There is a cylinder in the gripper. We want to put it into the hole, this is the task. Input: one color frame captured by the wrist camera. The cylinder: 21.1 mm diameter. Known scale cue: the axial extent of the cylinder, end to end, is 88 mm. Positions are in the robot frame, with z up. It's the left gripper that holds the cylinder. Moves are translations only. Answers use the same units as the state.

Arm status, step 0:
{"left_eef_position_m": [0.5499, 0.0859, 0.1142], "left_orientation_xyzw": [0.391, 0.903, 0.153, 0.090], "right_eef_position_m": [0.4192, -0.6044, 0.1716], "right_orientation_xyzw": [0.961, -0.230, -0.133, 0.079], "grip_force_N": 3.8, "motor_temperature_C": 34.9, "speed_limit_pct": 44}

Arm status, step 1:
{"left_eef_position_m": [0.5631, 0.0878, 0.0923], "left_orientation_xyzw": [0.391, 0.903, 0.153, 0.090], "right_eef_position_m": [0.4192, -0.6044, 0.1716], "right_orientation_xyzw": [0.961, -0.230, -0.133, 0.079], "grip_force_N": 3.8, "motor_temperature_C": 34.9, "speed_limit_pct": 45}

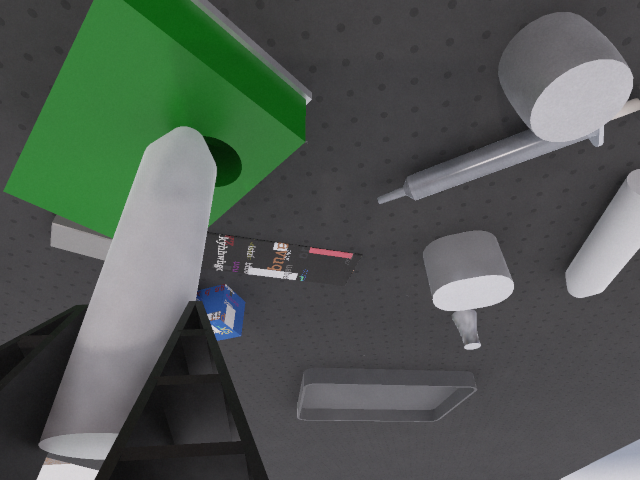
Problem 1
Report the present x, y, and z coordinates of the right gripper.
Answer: [0.4192, -0.6044, 0.1716]
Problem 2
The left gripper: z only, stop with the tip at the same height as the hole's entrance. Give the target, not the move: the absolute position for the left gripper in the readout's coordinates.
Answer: [0.5631, 0.0878, 0.0919]
